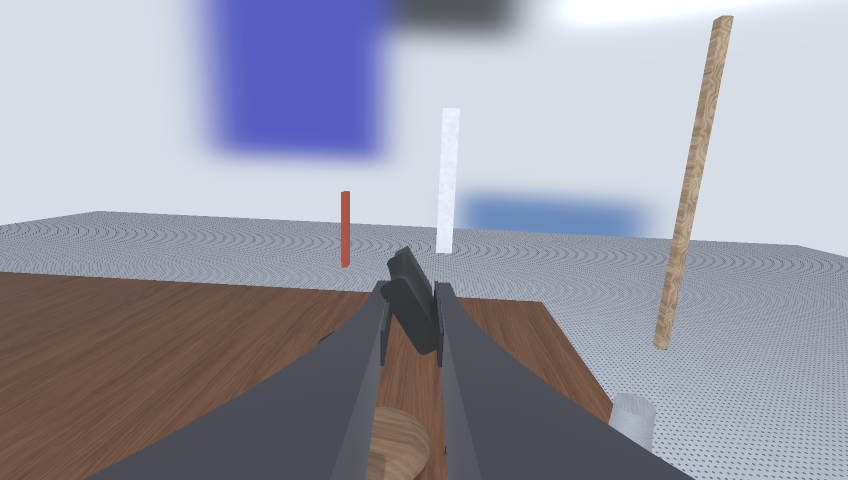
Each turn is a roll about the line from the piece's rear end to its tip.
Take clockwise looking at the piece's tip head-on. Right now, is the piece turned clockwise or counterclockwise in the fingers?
Clockwise
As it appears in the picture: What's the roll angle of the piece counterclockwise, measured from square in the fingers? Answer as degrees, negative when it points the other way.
31
